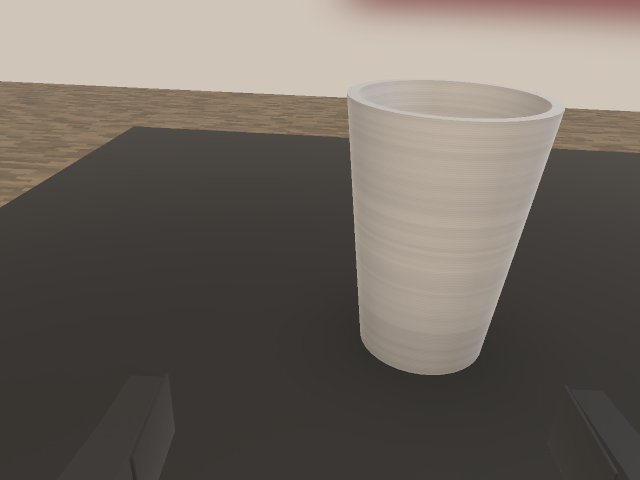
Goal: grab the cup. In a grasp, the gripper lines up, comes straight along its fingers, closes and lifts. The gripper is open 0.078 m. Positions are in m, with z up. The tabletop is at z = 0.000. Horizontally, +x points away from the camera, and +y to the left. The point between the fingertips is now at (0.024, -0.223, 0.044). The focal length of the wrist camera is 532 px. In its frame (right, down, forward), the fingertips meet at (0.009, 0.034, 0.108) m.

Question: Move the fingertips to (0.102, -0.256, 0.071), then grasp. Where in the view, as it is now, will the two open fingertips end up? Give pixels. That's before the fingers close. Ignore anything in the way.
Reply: (331, 160) and (579, 168)

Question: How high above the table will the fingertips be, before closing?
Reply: 0.071 m

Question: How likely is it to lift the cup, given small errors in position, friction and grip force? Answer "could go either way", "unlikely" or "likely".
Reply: likely
